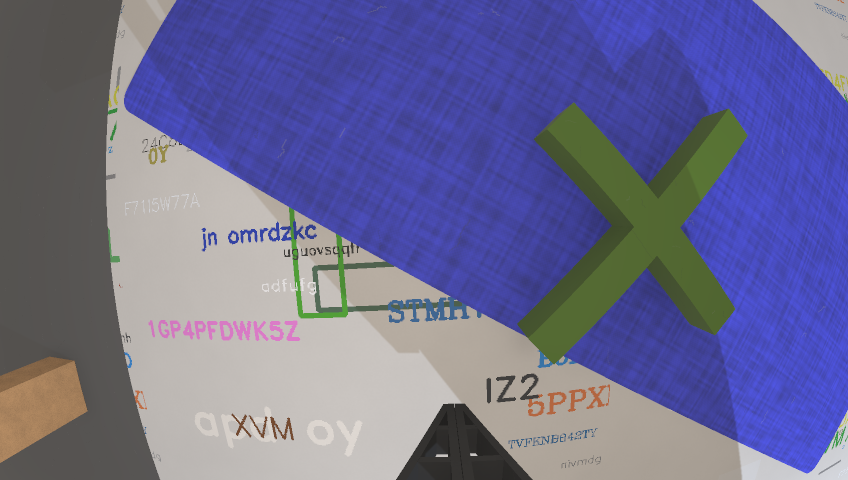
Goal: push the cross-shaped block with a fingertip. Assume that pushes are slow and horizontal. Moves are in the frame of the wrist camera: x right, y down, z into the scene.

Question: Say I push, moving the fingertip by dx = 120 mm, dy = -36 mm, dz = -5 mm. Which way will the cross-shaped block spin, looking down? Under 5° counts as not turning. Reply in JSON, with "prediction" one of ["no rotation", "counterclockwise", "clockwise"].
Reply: {"prediction": "counterclockwise"}

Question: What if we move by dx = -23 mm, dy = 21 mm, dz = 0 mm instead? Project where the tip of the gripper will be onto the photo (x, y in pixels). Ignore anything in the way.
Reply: (391, 462)

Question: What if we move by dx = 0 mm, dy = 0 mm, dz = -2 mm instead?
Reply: (454, 415)
